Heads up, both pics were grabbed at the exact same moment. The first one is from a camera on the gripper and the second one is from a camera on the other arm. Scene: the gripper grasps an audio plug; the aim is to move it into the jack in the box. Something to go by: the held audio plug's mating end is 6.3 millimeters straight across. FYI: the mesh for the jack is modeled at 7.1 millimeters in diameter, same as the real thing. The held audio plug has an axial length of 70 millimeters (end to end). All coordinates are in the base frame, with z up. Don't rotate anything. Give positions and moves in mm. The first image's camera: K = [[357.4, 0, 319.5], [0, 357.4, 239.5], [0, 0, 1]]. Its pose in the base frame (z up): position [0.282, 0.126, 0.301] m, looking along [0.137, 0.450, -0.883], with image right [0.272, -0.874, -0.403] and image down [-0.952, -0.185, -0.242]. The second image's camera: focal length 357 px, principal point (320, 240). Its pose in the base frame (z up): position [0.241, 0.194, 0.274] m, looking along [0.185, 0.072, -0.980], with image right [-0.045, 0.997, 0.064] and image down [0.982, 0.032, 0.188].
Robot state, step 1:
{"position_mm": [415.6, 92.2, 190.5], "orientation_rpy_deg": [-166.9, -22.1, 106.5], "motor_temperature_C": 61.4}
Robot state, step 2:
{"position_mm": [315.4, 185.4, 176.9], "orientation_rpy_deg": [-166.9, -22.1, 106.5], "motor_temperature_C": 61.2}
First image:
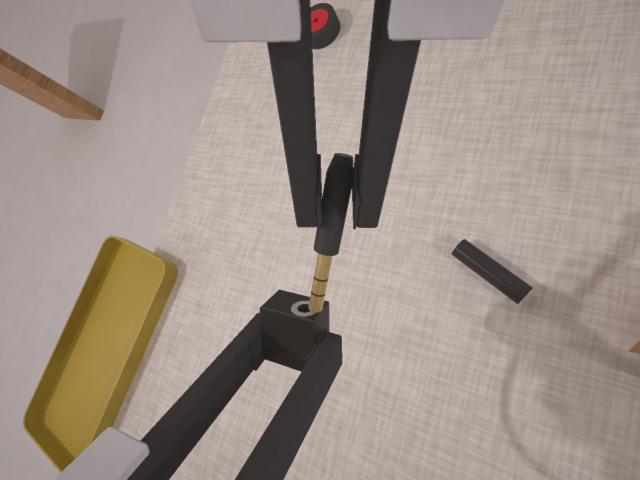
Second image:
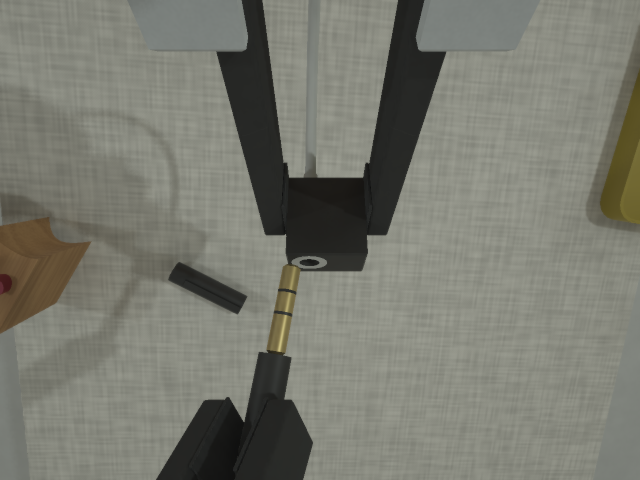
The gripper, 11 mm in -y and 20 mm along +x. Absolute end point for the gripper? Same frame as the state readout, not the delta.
[335.4, 174.4, 176.9]

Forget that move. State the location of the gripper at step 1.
[415.6, 92.2, 190.5]

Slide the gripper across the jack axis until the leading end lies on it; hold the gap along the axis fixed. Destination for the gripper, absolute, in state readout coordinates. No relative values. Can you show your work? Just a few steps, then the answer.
Now at [315.4, 185.4, 176.9]
Move by [0.6, 6.1, -0.9]
x: 315.4 + 0.6 = 316.0
y: 185.4 + 6.1 = 191.5
z: 176.9 - 0.9 = 176.0
So: [316.0, 191.5, 176.0]

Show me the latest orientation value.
[-166.9, -22.1, 106.5]
